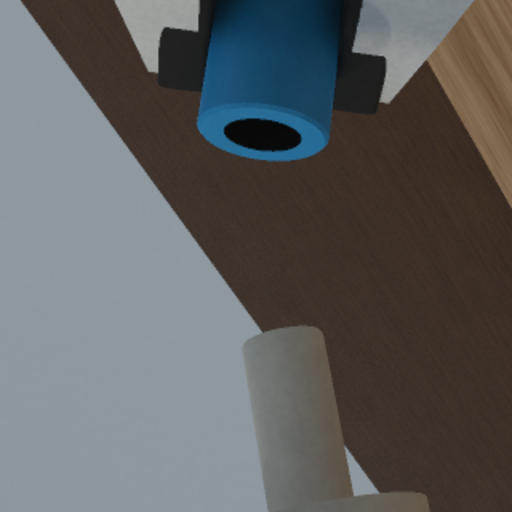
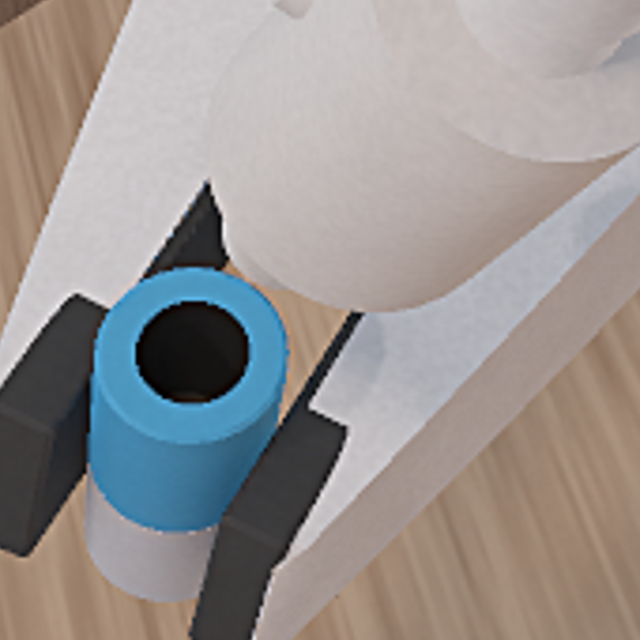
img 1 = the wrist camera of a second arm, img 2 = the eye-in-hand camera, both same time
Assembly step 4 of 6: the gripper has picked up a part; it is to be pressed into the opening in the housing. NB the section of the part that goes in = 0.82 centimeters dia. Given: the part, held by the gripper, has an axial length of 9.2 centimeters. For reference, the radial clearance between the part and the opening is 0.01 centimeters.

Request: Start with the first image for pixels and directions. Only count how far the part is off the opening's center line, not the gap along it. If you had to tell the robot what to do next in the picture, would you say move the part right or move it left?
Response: I'd say move it left.
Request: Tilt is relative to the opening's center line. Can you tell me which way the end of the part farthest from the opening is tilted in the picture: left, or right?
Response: Right
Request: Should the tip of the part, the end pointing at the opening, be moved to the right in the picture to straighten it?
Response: Yes
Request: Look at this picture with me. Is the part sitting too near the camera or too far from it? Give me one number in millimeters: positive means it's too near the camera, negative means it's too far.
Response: +1 mm
